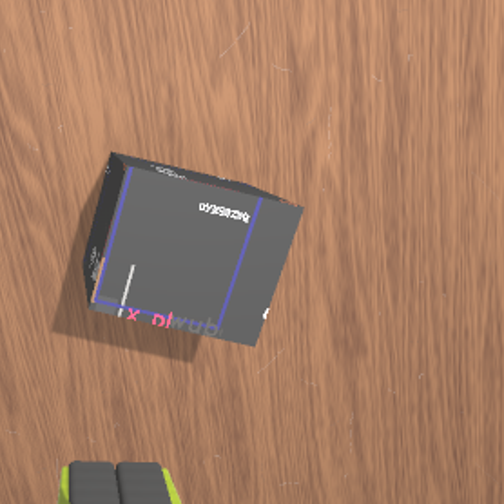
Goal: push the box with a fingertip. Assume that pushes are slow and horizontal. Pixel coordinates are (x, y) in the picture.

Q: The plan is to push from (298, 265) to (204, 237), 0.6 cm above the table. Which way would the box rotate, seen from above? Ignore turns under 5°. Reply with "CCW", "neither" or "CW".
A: neither
